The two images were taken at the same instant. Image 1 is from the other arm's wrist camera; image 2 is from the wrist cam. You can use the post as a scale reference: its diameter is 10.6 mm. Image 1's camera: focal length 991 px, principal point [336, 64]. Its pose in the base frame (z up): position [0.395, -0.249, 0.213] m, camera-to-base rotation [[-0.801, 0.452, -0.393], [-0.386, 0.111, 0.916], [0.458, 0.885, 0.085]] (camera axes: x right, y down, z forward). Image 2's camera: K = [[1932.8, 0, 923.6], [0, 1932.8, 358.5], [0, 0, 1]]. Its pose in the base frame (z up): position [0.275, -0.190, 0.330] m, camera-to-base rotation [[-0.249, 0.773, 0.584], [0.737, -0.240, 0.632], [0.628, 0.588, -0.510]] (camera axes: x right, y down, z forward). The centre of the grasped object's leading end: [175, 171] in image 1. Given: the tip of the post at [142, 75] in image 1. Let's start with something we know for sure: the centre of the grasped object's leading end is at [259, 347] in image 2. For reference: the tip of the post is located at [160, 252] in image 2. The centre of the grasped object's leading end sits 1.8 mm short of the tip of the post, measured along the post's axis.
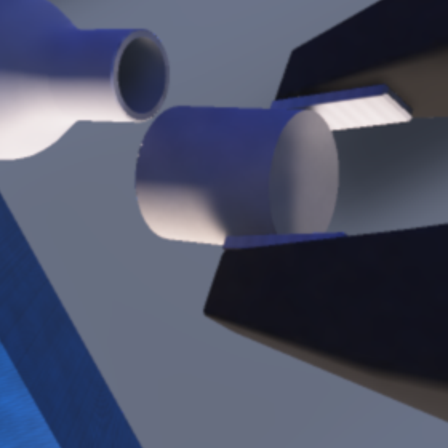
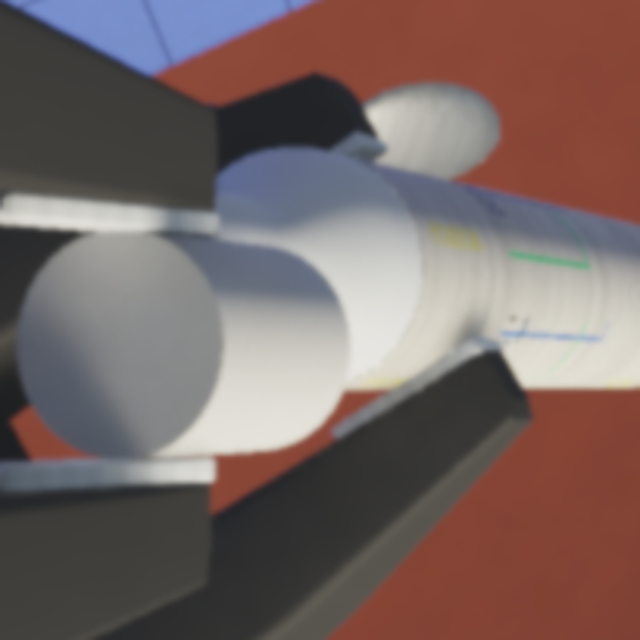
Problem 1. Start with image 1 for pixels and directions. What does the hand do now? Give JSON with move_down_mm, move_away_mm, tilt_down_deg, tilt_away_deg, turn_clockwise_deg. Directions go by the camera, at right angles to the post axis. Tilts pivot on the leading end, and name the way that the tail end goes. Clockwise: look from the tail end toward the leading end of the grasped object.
{"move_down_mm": -10.8, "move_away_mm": -4.7, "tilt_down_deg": 0, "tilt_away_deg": 1, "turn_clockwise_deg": 0}
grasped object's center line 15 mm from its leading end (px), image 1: [288, 179]
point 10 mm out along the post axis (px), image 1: [217, 76]
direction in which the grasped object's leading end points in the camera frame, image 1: [-0.89, -0.01, 0.46]
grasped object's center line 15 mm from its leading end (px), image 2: [138, 345]
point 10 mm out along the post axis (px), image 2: [79, 242]
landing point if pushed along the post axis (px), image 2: [271, 347]
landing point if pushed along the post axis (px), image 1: [163, 171]
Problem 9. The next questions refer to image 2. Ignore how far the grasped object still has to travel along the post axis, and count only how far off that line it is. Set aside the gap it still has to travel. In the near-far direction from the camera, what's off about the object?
It's too near the camera.
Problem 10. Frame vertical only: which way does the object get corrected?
Toward the top
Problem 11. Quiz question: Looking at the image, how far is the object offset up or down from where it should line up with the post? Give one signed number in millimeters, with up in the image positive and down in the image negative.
-6.6 mm
